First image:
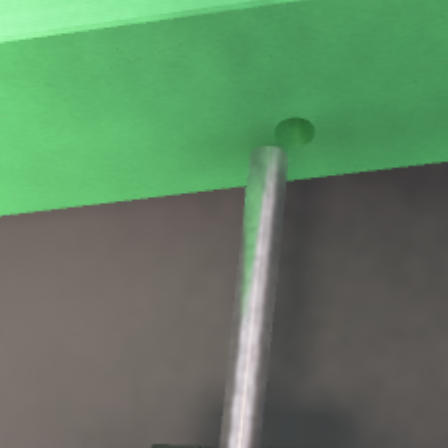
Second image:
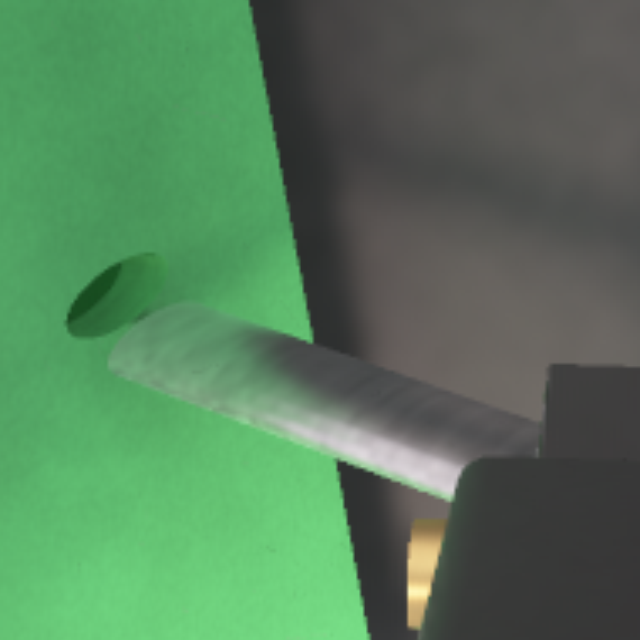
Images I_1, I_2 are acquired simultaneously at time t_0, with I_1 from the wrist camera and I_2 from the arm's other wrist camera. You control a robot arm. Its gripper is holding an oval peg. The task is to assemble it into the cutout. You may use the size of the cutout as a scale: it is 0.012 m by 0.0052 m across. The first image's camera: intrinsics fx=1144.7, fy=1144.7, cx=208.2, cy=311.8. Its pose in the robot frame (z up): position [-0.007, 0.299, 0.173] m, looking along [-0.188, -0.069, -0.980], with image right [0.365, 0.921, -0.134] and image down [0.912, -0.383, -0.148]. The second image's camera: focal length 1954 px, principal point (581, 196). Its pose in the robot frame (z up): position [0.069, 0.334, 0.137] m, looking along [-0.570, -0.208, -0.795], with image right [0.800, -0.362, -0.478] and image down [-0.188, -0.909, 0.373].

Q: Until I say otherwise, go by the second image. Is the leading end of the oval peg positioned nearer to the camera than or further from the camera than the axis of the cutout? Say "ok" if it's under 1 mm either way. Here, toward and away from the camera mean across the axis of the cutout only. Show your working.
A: The second image: tip at (158, 338), cutout at (118, 295)
The first image: tip at (269, 159), cutout at (294, 132)
Let g be the gap along the axis, d the offset away from the second image's camera, and s the offset downward in the second image
s ≈ 2.9 mm
In the second image it looks 3.5 mm out along the axis: 0.74 g + 0.67 d - 0.01 s = 3.5
In the first image it looks 2.8 mm out along the axis: 0.95 g + 0.27 d - 0.15 s = 2.8
Solving: g = 2.8 mm, d = 2.2 mm
Answer: further
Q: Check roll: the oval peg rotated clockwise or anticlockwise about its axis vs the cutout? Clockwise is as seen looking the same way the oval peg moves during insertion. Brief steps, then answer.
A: Across its tip, its midline runs from (157, 365) to (158, 310)
Matched to the cutout, that would run from (159, 364) to (156, 311)
So it's rolled about 6° clockwise
Answer: clockwise
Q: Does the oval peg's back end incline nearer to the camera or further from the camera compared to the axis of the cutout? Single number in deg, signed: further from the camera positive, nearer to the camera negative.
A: 6
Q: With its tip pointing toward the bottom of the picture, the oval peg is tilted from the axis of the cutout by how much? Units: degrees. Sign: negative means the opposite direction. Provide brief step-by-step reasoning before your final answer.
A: Tip at (158, 338)
20 mm back along its center line: (367, 414)
If it were straight, that would be at (364, 368)
The difference has a component of 45.2 px toward the bottom of the picture
At about 13.5 px/mm, that's 45.2 / 13.5 = 3.3 mm
Its back end leans asin(3.3 / 20) = 9° that way, so its tip points toward the top of the picture
Answer: -9
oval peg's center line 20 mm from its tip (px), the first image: (253, 316)
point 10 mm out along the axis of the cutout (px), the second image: (217, 308)
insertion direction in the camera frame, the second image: [-0.87, -0.08, 0.49]
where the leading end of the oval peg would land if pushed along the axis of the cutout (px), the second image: (130, 334)
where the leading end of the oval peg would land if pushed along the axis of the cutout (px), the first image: (266, 137)
